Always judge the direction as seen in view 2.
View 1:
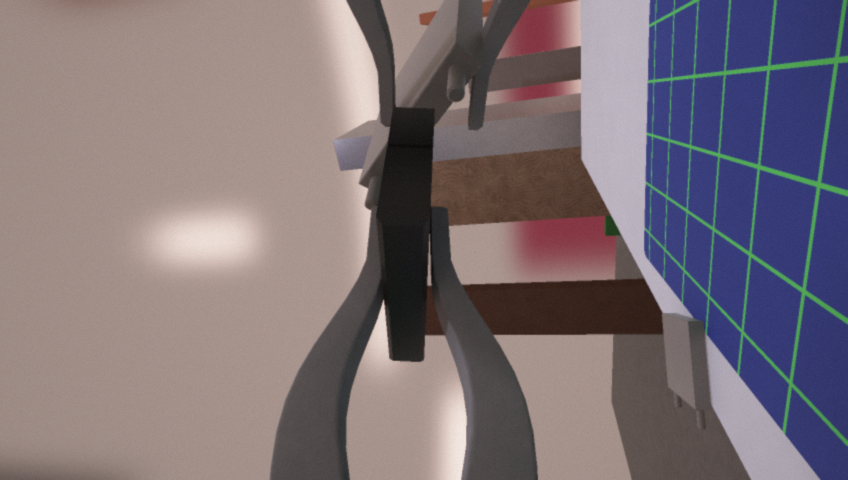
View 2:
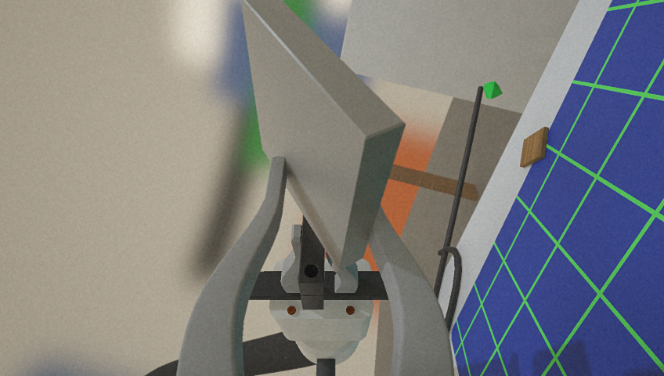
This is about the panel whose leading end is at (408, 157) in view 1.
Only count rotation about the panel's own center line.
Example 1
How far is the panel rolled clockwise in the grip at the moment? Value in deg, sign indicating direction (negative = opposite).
-31
